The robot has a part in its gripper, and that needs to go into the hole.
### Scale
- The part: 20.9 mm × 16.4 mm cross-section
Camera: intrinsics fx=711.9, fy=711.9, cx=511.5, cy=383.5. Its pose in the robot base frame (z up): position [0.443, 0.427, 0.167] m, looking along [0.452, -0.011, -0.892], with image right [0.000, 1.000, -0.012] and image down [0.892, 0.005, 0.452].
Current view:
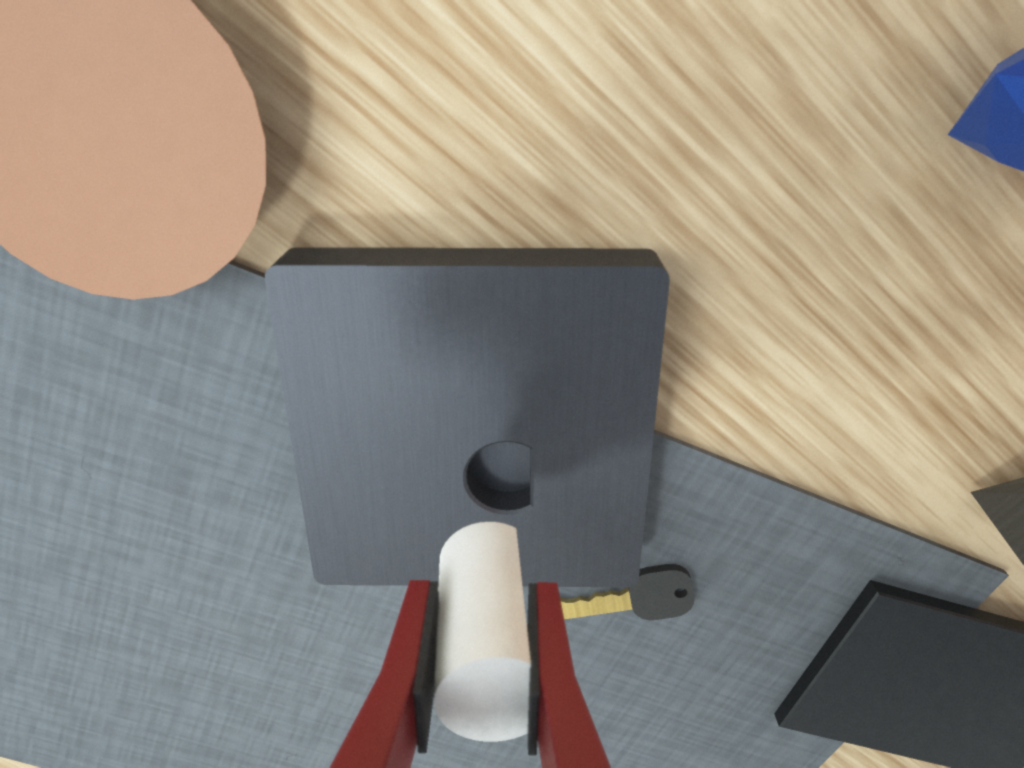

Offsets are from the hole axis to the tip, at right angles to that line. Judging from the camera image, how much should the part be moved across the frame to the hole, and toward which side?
3.6 mm toward the right

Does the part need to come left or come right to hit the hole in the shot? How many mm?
Right, 3.6 mm

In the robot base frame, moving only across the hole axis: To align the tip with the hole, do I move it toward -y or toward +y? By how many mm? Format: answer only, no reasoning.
3.5 mm +y

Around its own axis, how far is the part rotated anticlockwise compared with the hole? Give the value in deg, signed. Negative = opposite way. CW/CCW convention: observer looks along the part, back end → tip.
-1

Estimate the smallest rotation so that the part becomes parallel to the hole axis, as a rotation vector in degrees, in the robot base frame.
[4, 0, 0]

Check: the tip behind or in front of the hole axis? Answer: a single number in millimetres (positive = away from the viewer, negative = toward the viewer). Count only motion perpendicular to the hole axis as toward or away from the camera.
0.0

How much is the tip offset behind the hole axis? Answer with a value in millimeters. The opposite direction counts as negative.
0.0

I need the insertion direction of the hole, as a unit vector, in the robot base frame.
[0.00, 0.00, -1.00]

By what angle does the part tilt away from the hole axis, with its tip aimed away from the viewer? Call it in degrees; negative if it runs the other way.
0

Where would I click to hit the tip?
(488, 560)

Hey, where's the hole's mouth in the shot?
(507, 478)

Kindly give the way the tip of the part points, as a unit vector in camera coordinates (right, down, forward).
[-0.06, -0.45, 0.89]

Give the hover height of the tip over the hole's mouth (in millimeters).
31.5

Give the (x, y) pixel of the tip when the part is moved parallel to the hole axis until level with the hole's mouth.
(493, 478)

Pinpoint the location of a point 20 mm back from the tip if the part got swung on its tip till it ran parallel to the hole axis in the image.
(483, 630)
